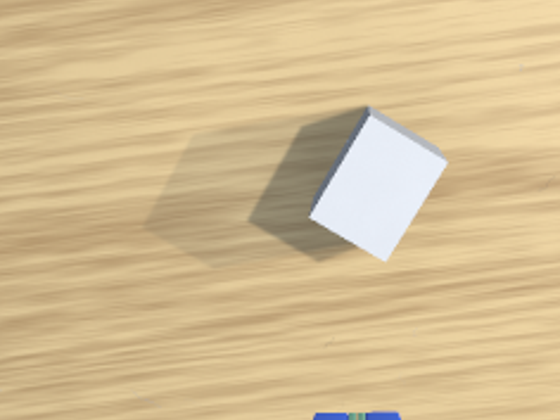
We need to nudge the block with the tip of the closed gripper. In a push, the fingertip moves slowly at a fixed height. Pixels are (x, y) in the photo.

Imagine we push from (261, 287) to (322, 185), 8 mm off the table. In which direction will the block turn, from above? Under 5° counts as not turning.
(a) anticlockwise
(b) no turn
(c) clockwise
c

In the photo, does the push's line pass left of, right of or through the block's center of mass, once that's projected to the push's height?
Left of it

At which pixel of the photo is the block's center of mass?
(376, 181)

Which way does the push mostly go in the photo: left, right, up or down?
up
